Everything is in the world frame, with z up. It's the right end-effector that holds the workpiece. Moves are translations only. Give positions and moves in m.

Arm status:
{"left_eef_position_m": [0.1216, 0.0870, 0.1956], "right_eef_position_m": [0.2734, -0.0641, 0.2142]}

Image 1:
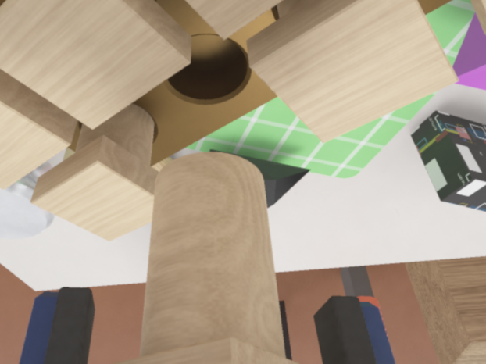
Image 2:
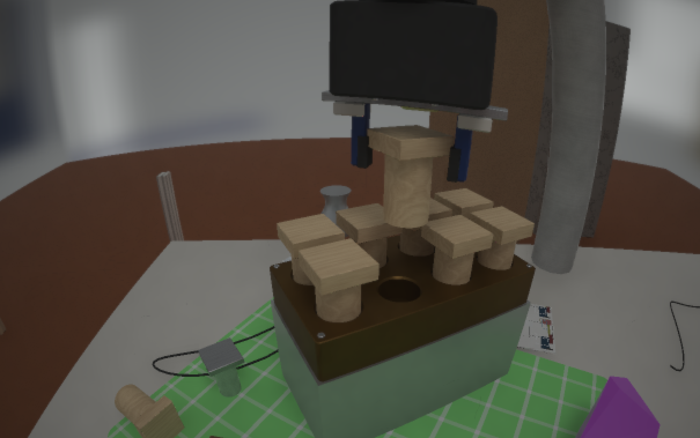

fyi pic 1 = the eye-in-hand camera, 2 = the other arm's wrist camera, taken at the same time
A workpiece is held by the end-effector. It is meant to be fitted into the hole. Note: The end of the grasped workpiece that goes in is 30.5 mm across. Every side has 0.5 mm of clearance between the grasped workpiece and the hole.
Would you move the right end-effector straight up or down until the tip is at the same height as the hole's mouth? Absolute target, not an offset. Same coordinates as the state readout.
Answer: [0.2734, -0.0641, 0.1597]
